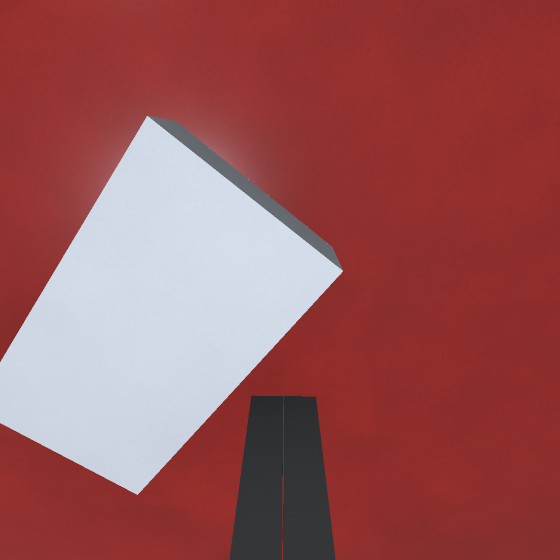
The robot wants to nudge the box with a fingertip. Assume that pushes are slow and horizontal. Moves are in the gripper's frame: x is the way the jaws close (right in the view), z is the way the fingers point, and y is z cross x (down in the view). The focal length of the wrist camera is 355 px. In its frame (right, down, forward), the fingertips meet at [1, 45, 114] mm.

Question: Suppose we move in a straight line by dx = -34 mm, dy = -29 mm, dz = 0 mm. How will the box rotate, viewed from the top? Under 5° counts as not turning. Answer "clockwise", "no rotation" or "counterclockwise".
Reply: no rotation

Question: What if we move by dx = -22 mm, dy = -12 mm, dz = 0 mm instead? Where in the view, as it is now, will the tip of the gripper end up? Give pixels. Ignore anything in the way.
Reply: [212, 388]

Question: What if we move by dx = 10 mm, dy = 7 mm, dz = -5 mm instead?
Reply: [315, 452]
